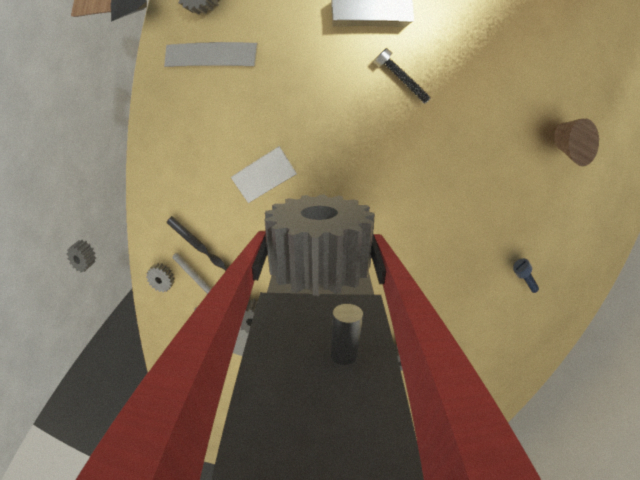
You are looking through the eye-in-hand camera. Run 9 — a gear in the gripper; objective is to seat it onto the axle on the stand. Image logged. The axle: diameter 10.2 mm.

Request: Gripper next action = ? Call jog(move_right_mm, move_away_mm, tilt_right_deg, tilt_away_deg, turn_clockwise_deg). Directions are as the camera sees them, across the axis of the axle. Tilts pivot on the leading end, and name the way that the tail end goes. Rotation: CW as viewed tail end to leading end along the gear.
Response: jog(9.9, 1.3, 1, 2, 0)
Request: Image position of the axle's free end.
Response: [348, 312]
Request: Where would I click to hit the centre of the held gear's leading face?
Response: [319, 264]
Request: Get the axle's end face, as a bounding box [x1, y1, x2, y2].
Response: [333, 303, 362, 322]
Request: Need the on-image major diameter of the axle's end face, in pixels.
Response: 30 px
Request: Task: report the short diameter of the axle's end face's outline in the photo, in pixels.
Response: 18 px
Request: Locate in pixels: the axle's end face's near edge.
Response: [348, 322]
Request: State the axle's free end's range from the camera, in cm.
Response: 10.6 cm
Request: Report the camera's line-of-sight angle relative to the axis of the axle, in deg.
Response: 51°
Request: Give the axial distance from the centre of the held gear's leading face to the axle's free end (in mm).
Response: 19.3 mm
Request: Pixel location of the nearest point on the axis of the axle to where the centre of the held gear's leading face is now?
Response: [352, 264]
